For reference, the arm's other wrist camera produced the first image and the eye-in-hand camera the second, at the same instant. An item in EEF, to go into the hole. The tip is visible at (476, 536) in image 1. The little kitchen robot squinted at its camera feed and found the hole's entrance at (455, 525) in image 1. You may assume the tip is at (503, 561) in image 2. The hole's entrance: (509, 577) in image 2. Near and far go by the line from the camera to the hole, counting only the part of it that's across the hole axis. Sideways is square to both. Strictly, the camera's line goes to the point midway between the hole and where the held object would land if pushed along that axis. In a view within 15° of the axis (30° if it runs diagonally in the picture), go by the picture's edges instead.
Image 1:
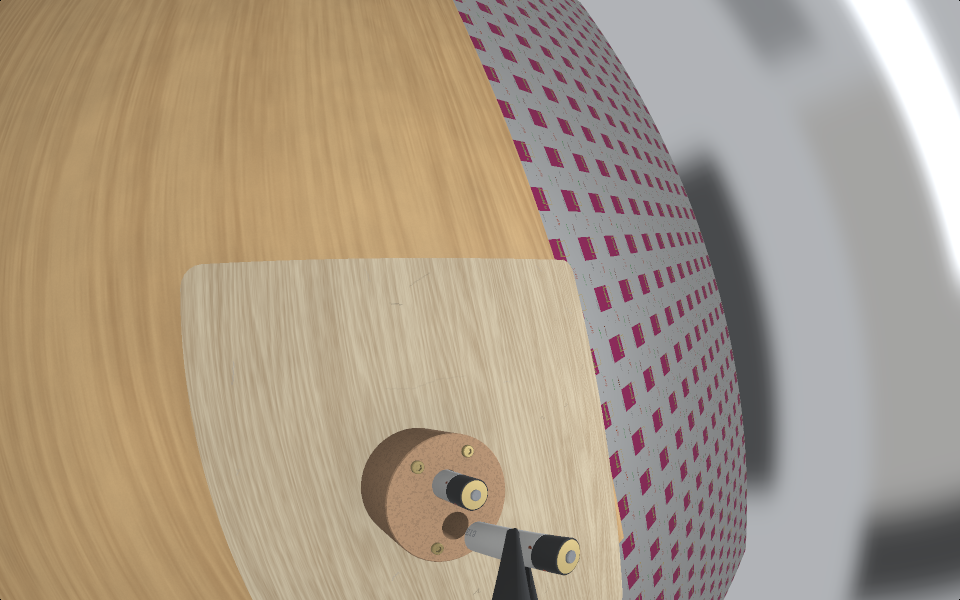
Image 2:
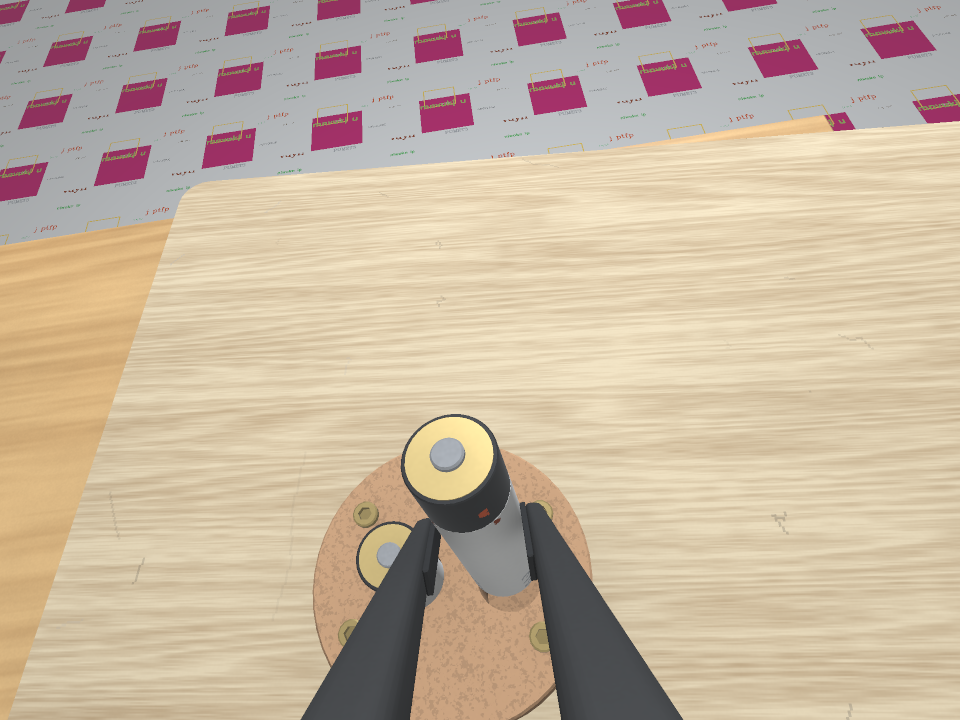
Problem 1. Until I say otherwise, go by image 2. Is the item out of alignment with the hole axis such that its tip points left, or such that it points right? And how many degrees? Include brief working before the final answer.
Tip at (503, 561)
50 mm back along its center line: (448, 456)
If it were straight, that would be at (477, 485)
The difference has a component of 30.1 px left
At about 7.14 px/mm, that's 30.1 / 7.14 = 4.2 mm
Its rear end leans asin(4.2 / 50) = 5° that way, so its tip points right
=> right, 5°
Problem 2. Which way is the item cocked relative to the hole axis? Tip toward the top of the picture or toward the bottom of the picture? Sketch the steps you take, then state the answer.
Tip at (503, 561)
50 mm back along its center line: (448, 456)
If it were straight, that would be at (477, 485)
The difference has a component of 31.0 px toward the top of the picture
At about 6.9 px/mm, that's 31.0 / 6.9 = 4.5 mm
Its rear end leans asin(4.5 / 50) = 5° that way, so its tip points toward the bottom of the picture
=> down
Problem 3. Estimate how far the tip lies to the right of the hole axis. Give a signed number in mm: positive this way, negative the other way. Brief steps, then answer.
Tip at (503, 561), hole at (509, 577)
Gap along the axis ≈ 17.4 mm
Pushed straight in, it lands at (509, 576)
Its miss has a component of 0.1 px left
Scale that way ≈ 4.31 px/mm
Offset = 0.1 / 4.31 = 0.0 mm
=> 0.0
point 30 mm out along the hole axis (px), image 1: (494, 544)
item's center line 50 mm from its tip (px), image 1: (569, 556)
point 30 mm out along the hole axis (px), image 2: (499, 548)
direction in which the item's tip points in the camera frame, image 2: [0.19, 0.56, 0.81]
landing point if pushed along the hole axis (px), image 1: (455, 525)
